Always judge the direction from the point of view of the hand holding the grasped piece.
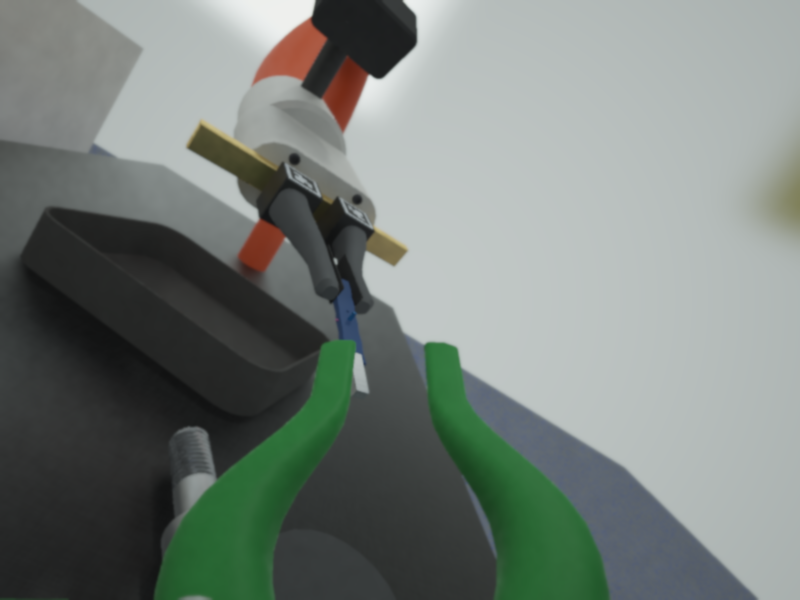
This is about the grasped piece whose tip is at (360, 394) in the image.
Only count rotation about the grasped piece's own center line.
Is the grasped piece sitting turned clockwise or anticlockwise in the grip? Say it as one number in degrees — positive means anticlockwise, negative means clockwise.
-5.4
